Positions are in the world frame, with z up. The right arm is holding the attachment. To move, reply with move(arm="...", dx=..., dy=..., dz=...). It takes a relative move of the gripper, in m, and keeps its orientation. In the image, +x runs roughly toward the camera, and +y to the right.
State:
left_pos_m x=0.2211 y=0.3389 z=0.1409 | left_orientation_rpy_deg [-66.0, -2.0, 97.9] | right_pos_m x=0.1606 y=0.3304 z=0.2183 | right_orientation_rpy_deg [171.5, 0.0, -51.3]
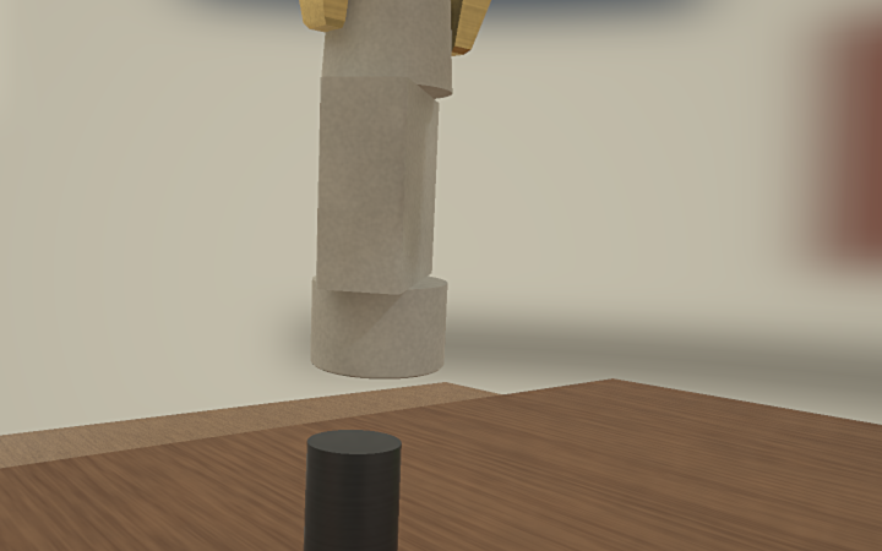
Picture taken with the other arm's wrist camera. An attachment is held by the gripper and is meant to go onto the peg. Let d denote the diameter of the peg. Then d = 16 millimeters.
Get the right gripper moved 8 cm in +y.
move(arm="right", dx=0.0000, dy=0.0800, dz=0.0000)
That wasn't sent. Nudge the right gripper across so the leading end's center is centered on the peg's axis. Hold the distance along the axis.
move(arm="right", dx=0.0081, dy=-0.0021, dz=0.0000)
